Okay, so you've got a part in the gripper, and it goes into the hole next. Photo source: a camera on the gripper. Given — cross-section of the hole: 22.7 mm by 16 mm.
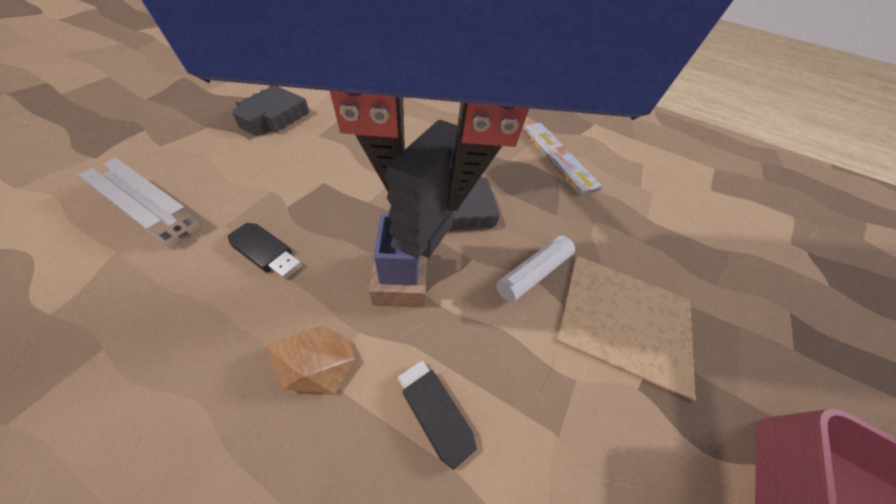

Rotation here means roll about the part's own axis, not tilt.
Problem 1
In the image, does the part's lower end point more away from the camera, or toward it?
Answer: Away
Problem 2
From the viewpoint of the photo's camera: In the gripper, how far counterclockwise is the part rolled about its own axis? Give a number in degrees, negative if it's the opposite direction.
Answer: -26.9
